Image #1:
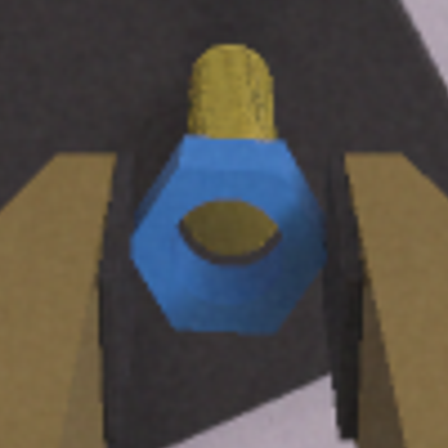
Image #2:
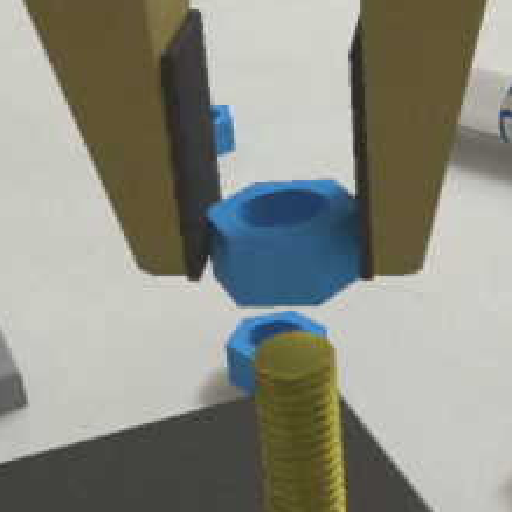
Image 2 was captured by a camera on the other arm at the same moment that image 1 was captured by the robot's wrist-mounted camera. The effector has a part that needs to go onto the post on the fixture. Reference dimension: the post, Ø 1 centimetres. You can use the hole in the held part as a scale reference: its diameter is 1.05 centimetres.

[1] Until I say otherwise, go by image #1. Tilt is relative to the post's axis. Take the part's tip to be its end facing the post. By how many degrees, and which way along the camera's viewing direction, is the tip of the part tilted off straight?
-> 2° away from the camera

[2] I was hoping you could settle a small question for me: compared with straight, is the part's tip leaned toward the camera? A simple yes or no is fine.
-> No

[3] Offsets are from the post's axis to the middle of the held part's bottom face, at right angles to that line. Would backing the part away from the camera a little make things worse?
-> No

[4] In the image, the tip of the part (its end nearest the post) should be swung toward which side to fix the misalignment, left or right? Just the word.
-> left

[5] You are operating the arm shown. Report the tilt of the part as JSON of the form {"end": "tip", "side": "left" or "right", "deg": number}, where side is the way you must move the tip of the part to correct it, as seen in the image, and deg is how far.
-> {"end": "tip", "side": "left", "deg": 3}

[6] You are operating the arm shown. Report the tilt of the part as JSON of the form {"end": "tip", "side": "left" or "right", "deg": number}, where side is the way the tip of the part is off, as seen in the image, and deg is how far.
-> {"end": "tip", "side": "right", "deg": 3}
